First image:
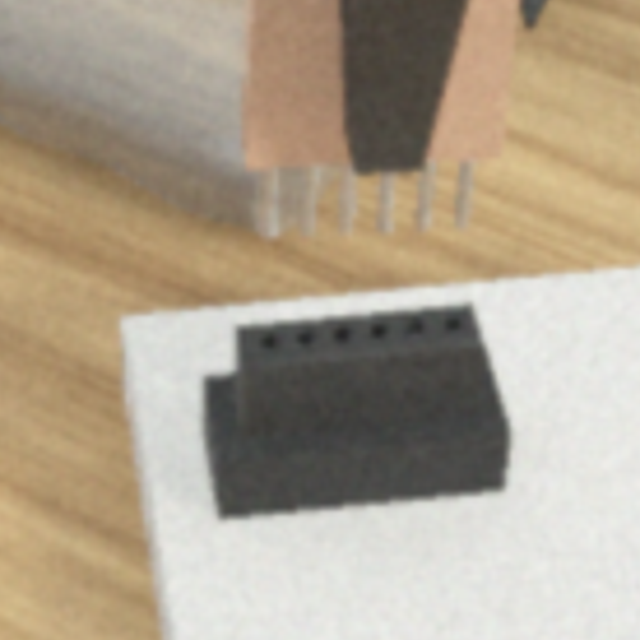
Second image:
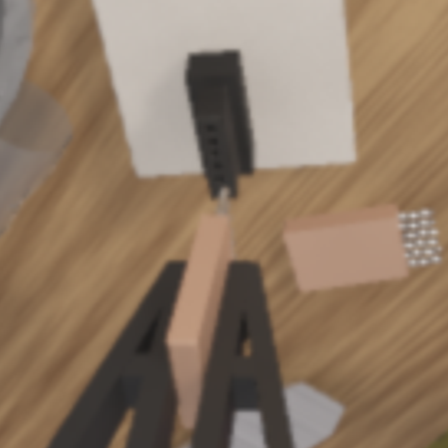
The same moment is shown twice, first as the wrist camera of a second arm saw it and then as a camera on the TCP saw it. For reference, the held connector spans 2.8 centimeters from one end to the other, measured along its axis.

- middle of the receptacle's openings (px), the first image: [360, 331]
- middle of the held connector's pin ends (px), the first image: [364, 229]
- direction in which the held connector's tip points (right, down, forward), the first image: [0.01, 0.81, 0.58]
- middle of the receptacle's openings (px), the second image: [216, 160]
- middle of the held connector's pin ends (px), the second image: [229, 223]
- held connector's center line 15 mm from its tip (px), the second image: [209, 304]
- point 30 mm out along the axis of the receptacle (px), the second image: [198, 318]
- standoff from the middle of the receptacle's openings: 12.7 mm
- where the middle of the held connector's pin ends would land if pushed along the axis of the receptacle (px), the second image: [234, 163]
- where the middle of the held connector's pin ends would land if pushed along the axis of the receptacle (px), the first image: [356, 360]
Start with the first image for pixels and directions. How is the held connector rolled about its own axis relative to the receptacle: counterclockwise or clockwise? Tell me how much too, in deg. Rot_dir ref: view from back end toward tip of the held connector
2.4° clockwise
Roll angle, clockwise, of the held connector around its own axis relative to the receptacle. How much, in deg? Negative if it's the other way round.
2.4
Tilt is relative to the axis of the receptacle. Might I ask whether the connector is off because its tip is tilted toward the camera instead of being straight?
Yes
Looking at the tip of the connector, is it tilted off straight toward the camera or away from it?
Toward
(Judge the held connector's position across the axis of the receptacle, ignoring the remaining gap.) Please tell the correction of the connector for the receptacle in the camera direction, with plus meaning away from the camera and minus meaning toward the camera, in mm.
+2.7 mm
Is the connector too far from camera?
No
